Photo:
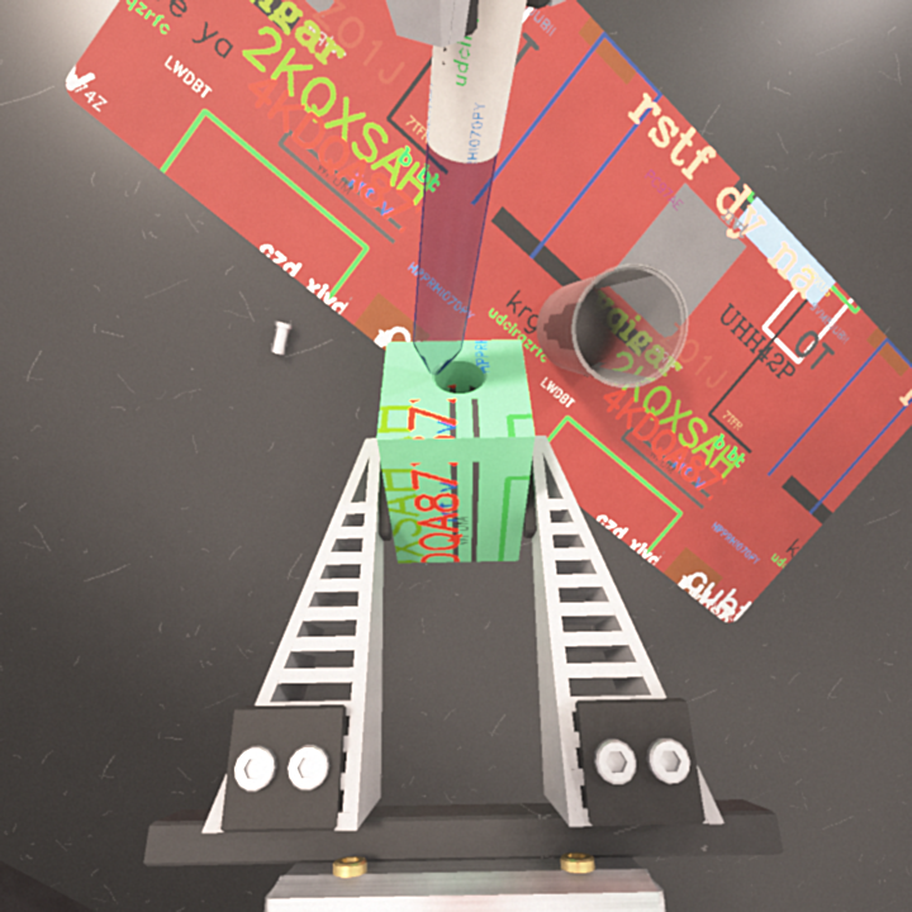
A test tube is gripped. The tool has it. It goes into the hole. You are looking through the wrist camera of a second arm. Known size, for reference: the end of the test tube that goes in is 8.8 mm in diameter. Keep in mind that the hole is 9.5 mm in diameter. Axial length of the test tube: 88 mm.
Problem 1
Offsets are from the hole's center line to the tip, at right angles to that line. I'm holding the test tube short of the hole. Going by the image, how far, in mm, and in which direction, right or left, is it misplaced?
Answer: 5 mm, left

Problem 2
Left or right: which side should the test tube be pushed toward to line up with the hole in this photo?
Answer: right

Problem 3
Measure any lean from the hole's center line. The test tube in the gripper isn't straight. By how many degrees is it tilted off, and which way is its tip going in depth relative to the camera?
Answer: 10°, tip away from the camera

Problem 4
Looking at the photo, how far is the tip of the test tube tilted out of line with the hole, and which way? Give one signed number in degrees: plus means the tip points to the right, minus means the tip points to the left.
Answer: -7°
